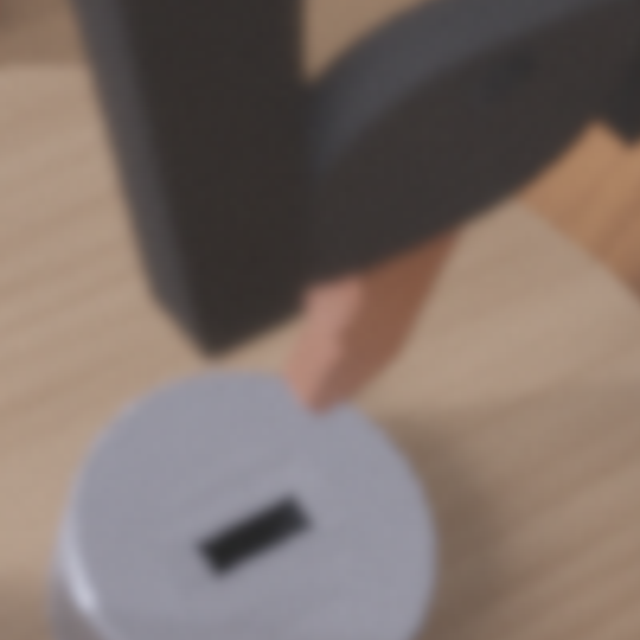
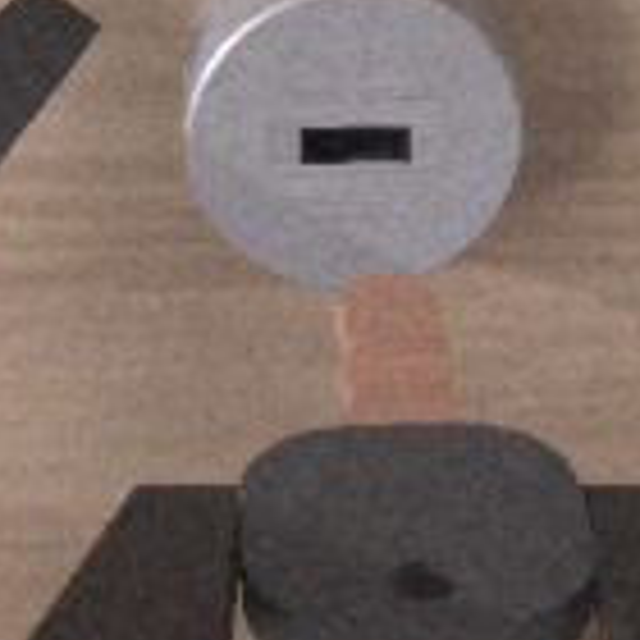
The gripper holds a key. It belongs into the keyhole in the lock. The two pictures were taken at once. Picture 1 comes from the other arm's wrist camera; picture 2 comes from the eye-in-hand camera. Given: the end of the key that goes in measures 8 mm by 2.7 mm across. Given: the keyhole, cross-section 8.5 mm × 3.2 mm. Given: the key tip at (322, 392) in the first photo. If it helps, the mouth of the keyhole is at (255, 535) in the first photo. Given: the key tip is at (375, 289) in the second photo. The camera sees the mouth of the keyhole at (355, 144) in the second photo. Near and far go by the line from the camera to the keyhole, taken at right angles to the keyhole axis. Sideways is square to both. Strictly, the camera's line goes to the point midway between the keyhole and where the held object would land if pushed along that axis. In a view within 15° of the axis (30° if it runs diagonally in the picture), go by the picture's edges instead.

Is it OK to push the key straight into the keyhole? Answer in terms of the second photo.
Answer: Yes. It's lined up and straight, so slide it straight in.

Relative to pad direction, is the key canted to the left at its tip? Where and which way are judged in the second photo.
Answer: yes

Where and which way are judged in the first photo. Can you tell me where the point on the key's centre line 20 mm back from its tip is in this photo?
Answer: (400, 224)

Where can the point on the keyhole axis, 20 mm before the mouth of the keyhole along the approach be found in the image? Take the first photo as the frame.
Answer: (315, 406)

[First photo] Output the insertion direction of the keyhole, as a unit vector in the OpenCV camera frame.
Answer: [-0.26, 0.48, 0.84]

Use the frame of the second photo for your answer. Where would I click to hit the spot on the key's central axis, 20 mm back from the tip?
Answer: (399, 448)

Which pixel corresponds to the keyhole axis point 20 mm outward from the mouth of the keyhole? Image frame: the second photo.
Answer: (374, 272)

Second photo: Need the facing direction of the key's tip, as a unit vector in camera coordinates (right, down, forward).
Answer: [-0.06, -0.47, 0.88]

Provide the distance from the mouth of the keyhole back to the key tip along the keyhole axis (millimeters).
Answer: 22

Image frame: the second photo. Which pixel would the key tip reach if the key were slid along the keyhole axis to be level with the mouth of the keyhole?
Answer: (354, 146)

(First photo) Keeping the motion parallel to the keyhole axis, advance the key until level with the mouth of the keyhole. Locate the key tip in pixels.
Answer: (255, 537)
